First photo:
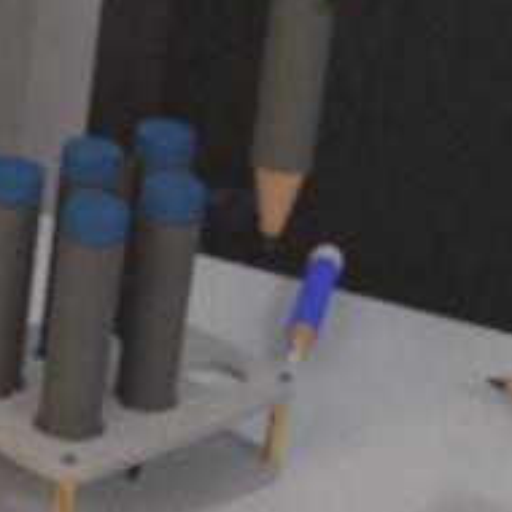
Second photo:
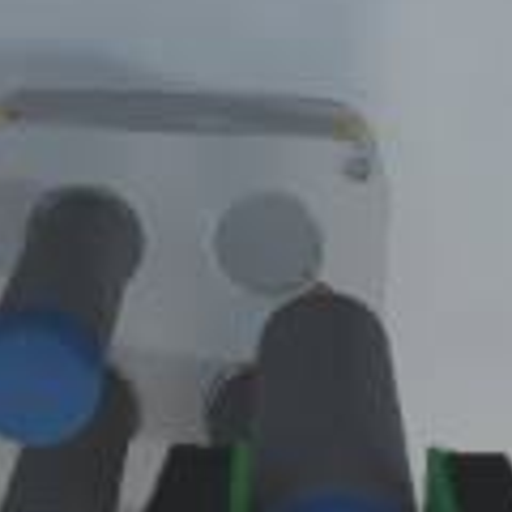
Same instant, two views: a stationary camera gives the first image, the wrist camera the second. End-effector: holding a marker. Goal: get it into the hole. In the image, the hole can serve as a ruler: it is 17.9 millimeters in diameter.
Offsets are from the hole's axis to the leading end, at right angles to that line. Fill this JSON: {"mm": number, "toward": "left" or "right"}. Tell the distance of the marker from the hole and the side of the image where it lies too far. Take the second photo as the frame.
{"mm": 8.0, "toward": "right"}
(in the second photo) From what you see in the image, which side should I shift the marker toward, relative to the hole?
The left
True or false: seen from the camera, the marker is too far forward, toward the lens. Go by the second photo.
True
